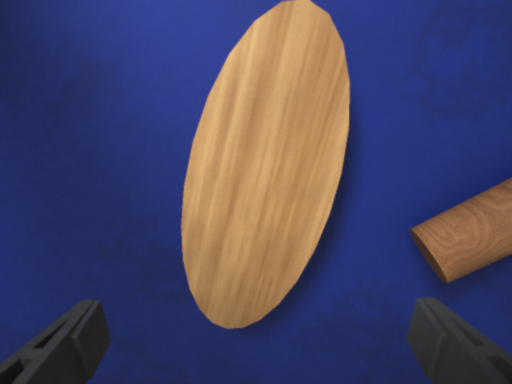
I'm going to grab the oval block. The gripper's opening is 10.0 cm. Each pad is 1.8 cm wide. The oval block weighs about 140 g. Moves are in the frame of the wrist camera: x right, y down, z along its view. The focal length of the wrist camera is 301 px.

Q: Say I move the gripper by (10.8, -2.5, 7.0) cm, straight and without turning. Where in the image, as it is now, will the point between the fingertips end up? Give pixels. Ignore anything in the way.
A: (448, 223)

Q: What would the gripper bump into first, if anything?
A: The rod
